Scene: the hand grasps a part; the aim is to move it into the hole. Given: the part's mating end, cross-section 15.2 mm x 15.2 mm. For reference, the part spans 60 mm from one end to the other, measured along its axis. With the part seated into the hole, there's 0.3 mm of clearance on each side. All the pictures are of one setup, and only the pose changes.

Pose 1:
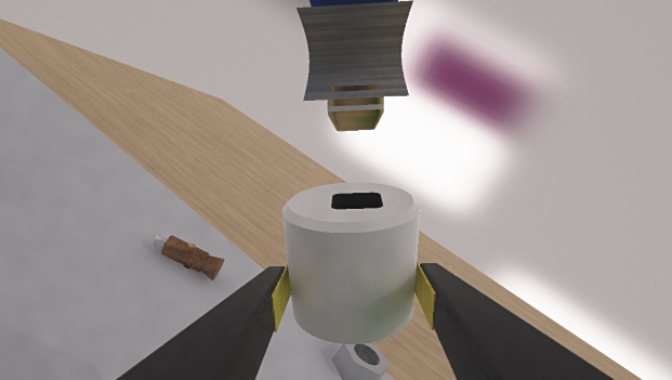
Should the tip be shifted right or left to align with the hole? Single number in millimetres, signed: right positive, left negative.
0.0

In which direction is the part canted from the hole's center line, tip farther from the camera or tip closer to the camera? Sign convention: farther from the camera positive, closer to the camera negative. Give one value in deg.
0.0

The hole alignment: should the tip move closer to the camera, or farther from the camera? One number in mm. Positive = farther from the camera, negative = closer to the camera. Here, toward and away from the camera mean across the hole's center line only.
0.1

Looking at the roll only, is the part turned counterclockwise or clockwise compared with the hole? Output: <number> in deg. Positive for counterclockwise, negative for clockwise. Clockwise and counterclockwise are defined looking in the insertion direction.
0.0
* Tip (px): [355, 127]
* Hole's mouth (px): [356, 200]
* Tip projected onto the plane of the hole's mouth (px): [356, 200]
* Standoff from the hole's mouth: 21.7 mm

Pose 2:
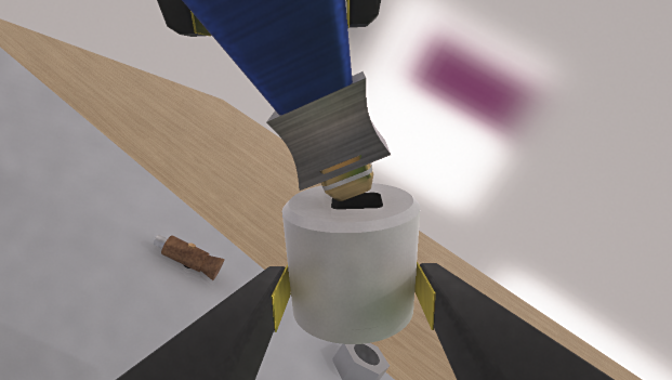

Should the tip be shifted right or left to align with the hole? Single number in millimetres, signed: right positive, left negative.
0.8

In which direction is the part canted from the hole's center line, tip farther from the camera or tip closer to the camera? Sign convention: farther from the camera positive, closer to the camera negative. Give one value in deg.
5.1

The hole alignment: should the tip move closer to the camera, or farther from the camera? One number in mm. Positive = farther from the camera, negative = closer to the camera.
1.4

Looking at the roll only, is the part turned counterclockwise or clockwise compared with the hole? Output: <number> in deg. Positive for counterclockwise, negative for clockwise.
0.0
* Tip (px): [353, 189]
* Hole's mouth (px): [356, 200]
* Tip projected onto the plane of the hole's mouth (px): [354, 201]
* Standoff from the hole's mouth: 3.9 mm

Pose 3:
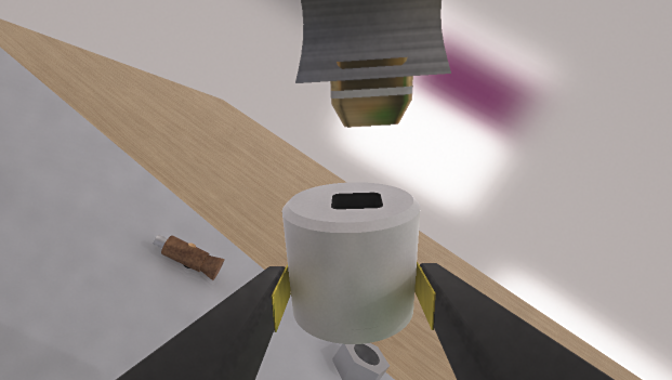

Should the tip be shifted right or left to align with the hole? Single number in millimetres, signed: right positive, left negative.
-3.6

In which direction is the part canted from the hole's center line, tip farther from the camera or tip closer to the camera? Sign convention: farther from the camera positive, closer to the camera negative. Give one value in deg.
0.0

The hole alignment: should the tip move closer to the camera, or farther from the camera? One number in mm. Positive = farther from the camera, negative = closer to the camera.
32.0

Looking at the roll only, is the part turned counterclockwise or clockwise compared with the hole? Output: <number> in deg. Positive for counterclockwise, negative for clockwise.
-0.6
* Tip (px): [370, 122]
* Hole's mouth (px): [356, 200]
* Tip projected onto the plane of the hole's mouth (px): [370, 242]
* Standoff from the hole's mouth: 27.2 mm

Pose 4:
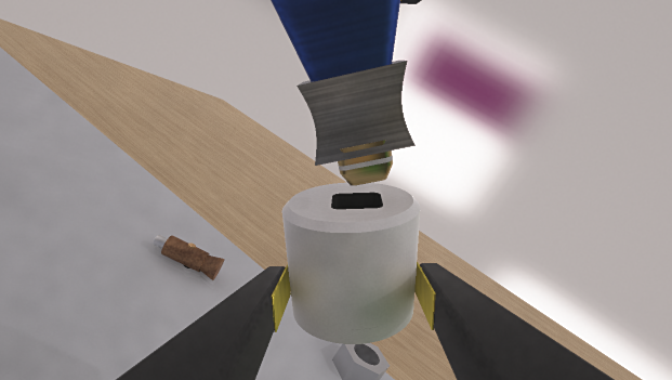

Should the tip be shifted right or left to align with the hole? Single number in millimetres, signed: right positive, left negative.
-3.4

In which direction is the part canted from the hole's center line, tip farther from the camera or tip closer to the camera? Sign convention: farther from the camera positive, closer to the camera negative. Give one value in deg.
1.4

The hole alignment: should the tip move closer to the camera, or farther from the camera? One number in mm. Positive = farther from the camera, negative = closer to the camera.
2.5

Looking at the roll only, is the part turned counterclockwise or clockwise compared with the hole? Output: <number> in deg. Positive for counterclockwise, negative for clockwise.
0.0
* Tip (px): [367, 177]
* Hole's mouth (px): [356, 200]
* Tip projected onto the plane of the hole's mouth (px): [367, 202]
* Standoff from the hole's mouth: 7.8 mm

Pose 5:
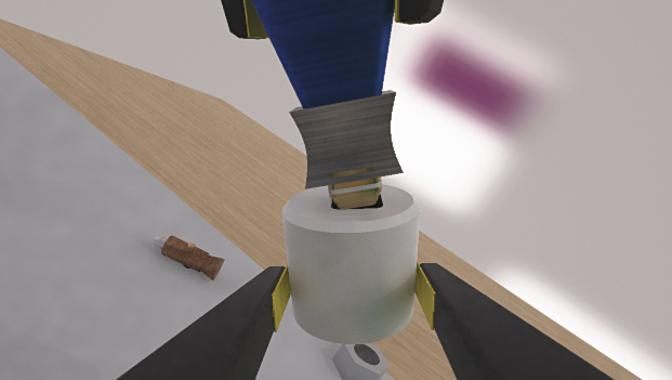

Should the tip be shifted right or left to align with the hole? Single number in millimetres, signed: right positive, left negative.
-0.2

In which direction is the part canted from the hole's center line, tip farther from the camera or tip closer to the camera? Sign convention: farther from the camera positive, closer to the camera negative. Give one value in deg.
-1.0

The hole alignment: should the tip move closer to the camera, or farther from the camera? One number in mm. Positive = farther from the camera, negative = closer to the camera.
4.0

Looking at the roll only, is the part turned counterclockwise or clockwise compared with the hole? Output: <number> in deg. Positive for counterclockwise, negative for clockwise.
0.4
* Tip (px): [357, 201]
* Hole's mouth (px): [356, 200]
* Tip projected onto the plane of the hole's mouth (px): [357, 204]
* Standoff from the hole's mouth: 0.9 mm

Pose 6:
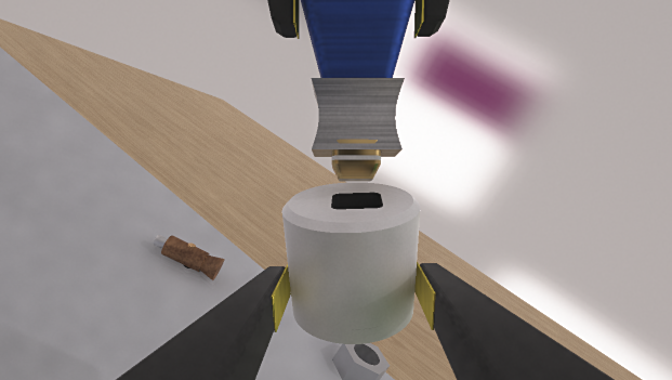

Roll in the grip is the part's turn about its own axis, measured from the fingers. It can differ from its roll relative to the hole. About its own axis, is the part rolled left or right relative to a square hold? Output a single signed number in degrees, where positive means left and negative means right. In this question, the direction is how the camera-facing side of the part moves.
0.0

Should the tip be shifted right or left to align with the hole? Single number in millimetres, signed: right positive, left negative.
0.3

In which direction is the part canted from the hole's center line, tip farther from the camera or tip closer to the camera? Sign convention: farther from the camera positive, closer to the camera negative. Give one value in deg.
-20.0

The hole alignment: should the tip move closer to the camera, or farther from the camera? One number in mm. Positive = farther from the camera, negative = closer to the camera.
-6.7

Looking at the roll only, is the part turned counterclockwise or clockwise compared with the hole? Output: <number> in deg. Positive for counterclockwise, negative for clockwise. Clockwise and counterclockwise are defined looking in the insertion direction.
1.5
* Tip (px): [355, 180]
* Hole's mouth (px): [356, 200]
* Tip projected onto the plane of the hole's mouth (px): [355, 193]
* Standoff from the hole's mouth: 4.7 mm

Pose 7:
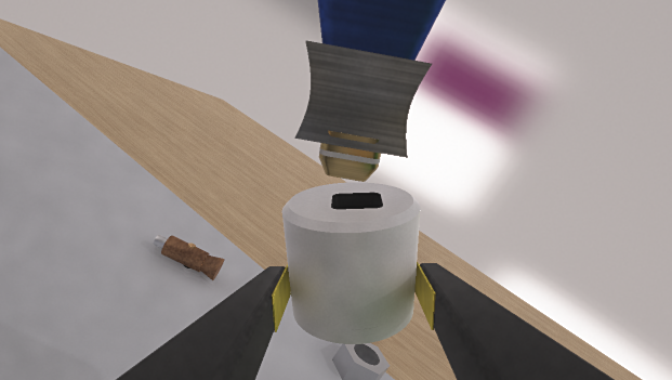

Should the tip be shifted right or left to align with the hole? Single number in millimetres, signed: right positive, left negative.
2.9

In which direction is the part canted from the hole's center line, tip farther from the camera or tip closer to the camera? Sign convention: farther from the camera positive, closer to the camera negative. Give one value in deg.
2.0

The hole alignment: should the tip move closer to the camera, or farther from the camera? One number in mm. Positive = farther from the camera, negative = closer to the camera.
13.4

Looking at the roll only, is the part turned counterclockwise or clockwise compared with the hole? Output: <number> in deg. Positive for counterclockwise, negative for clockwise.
-1.0
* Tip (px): [346, 172]
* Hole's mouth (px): [356, 200]
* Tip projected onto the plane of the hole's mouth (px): [347, 215]
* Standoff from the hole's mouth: 12.2 mm

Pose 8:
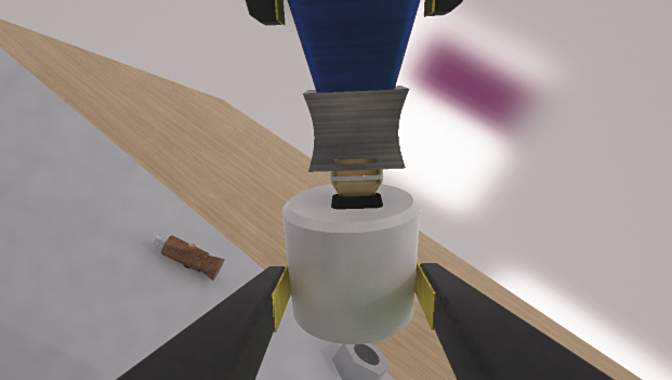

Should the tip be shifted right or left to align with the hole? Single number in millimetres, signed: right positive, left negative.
0.0

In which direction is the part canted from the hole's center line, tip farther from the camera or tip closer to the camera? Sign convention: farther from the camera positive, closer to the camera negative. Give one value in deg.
0.0

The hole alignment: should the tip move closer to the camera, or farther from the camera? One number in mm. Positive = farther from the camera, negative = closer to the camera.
0.0

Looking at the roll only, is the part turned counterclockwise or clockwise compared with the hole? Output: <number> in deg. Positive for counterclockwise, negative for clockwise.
0.0
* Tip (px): [356, 190]
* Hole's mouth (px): [356, 200]
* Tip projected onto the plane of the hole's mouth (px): [356, 200]
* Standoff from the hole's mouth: 3.1 mm
